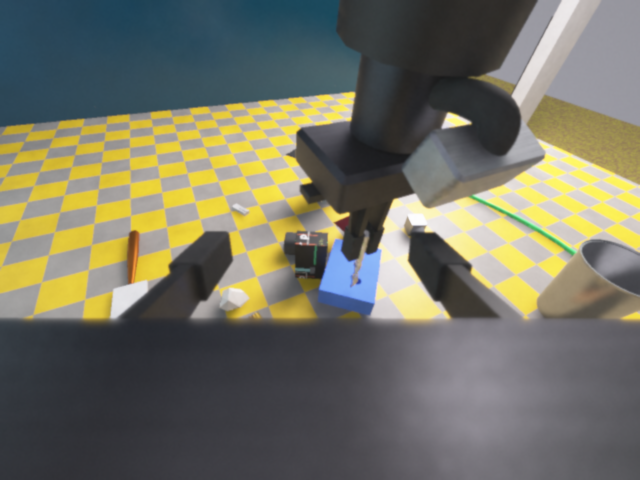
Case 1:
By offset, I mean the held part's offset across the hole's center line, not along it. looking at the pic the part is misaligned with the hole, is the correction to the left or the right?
to the right
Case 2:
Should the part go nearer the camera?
No
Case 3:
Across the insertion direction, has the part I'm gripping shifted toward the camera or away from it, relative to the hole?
It has shifted toward the camera.
